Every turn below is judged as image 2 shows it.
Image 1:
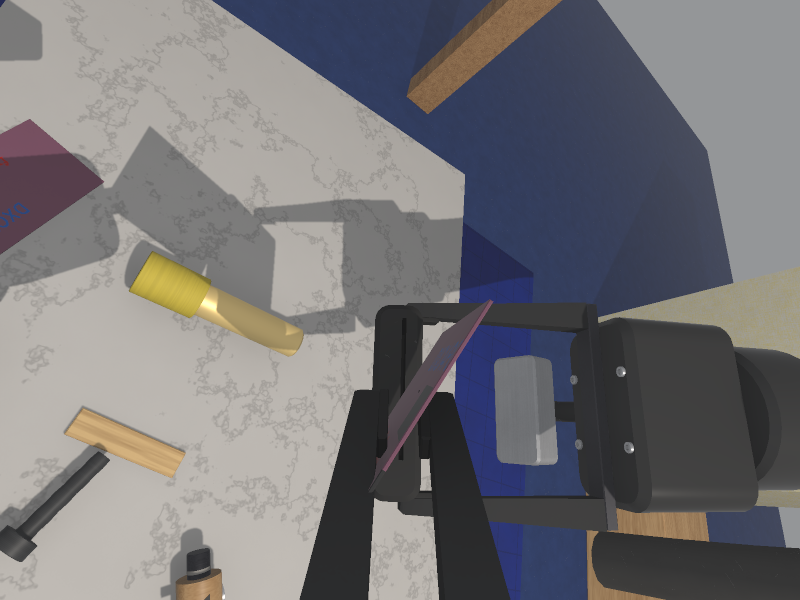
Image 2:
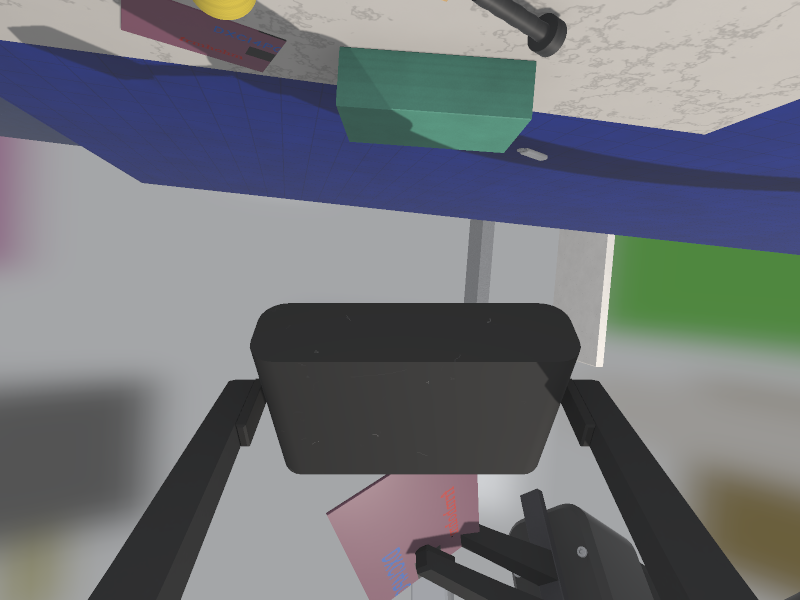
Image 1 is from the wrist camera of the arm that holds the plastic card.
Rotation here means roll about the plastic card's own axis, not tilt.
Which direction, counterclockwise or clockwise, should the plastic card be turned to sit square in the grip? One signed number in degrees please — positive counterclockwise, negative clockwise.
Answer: -32

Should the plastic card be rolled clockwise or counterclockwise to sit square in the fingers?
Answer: Clockwise
